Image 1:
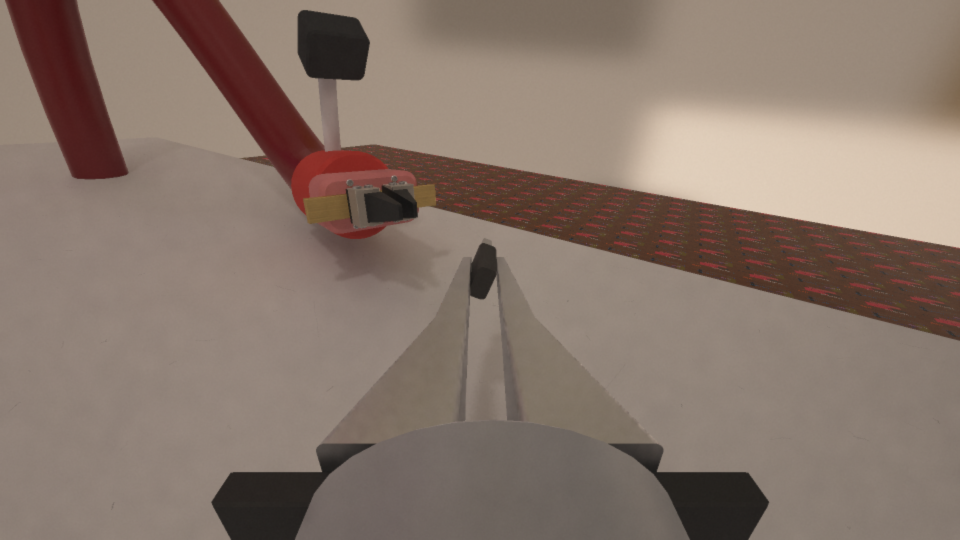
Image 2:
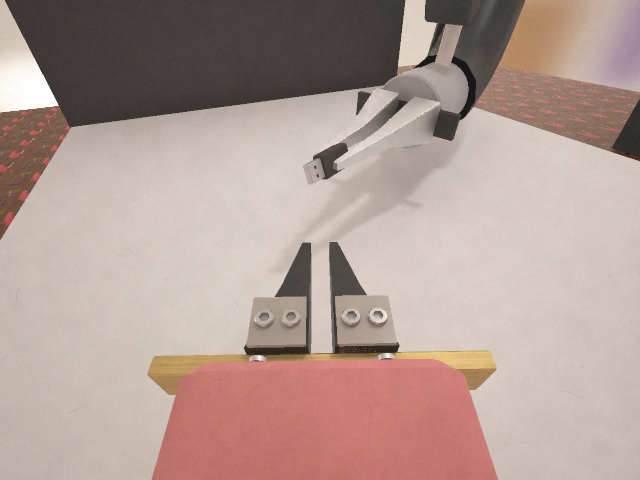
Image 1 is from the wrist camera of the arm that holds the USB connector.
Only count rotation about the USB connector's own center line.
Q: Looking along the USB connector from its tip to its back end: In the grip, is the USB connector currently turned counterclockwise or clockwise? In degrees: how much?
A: Counterclockwise, 22 degrees
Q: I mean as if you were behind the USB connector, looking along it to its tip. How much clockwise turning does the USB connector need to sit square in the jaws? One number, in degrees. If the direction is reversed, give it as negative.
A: -22
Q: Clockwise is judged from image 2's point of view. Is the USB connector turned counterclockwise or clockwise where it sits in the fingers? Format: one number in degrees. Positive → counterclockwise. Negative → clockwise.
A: 22
